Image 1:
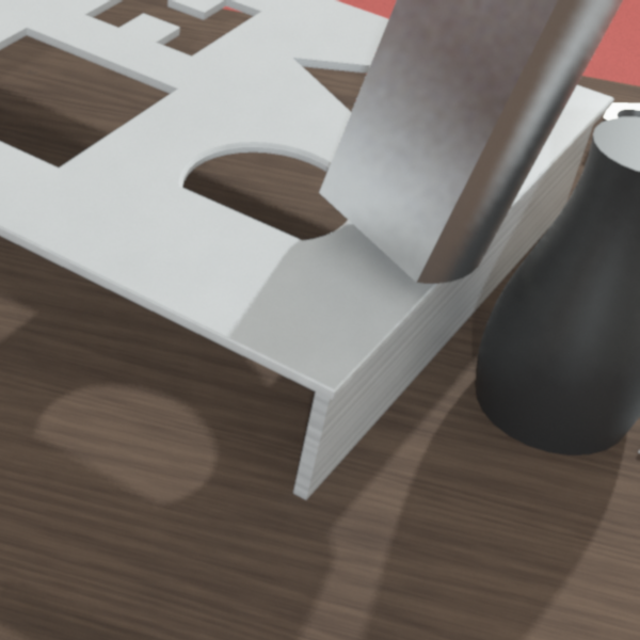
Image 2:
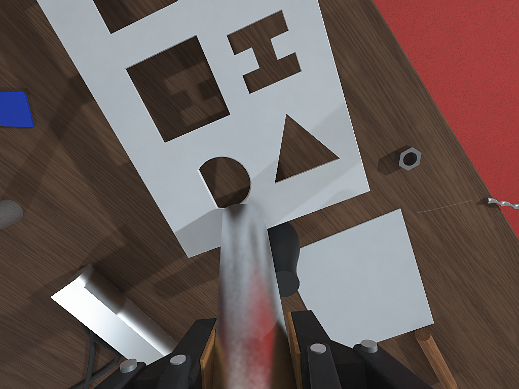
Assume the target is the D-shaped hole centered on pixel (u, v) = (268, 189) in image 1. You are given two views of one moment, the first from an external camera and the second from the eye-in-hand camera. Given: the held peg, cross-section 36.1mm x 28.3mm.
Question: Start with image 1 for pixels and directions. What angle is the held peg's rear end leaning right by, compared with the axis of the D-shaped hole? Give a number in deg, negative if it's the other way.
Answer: 9
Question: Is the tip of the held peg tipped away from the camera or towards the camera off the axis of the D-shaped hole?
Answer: away
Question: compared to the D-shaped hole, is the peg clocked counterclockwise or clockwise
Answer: clockwise
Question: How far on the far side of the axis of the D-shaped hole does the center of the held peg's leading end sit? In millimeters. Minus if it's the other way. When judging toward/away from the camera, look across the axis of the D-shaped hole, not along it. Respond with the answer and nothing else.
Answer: -12
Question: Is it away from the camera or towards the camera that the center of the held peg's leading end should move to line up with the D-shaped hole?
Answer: away
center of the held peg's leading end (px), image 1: (401, 223)
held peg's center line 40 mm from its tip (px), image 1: (478, 58)
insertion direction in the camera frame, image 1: [-0.05, 0.74, 0.68]
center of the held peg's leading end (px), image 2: (240, 225)
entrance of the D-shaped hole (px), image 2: (222, 184)
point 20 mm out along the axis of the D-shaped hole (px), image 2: (219, 194)
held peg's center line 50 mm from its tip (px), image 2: (243, 279)
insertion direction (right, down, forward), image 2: [-0.02, -0.35, 0.94]
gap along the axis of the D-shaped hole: 5 mm
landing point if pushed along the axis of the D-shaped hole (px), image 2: (240, 222)
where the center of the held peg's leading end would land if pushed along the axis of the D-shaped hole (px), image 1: (395, 244)
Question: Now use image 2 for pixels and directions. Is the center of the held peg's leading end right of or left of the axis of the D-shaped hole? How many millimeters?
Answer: right, 18 mm
